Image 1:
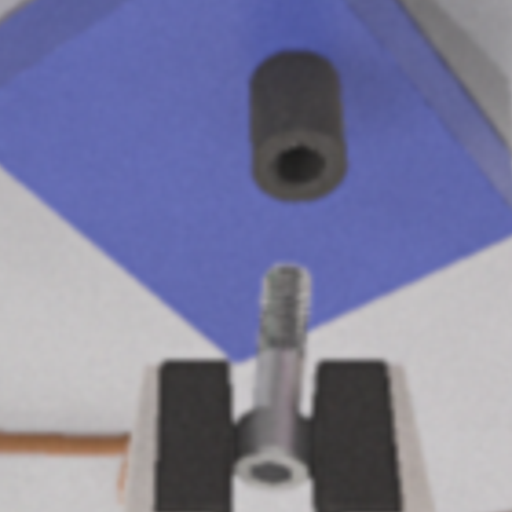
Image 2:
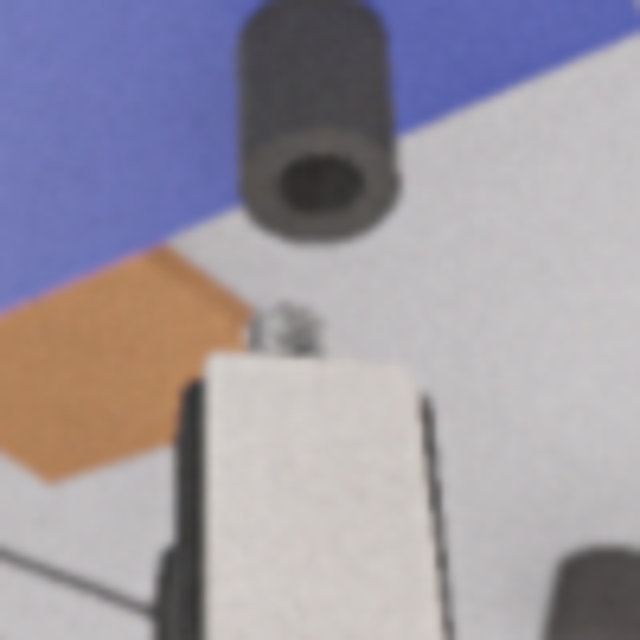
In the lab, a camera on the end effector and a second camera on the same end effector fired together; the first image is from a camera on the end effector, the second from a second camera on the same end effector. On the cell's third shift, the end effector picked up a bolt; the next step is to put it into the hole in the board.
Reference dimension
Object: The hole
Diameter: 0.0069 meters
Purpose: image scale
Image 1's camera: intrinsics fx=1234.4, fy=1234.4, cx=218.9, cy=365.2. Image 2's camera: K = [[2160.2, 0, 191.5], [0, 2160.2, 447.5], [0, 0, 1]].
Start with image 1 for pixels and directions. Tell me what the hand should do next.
Tilt the bolt's tail end 6 degrees right and 2 degrees toward the camera, pivoting on its tip. Move the bolt 2 mm right and 3 mm toward the camera. Then guide it straight in.
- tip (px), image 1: (287, 278)
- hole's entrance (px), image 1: (299, 168)
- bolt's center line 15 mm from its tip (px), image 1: (279, 376)
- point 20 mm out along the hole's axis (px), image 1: (306, 281)
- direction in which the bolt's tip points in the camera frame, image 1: [0.10, -0.81, 0.58]
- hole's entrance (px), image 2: (319, 189)
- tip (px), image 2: (286, 328)
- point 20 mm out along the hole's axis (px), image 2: (330, 386)
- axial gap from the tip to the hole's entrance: 16 mm
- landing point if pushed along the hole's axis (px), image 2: (281, 169)
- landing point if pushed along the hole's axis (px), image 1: (283, 186)

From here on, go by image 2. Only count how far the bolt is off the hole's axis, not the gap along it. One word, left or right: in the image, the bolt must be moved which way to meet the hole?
right

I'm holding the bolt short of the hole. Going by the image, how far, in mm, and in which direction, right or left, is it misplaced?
3 mm, left
